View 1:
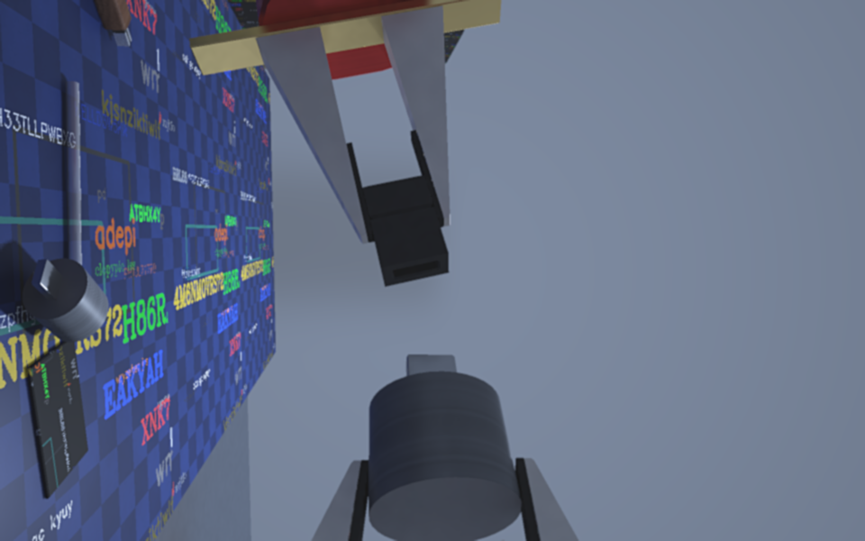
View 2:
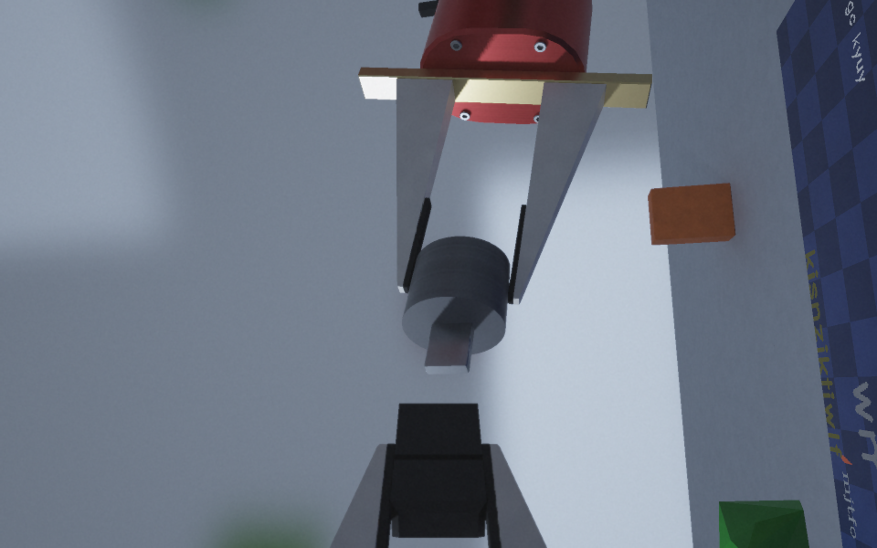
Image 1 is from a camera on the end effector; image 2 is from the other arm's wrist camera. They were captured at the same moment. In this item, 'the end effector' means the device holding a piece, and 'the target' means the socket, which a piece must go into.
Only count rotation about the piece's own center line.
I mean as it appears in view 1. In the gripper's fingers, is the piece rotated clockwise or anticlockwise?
Clockwise
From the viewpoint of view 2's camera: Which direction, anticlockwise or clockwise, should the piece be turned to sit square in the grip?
Clockwise
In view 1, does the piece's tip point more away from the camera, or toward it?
Away
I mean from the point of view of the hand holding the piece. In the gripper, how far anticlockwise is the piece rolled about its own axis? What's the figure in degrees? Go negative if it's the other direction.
-8
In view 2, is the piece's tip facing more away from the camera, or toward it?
Toward
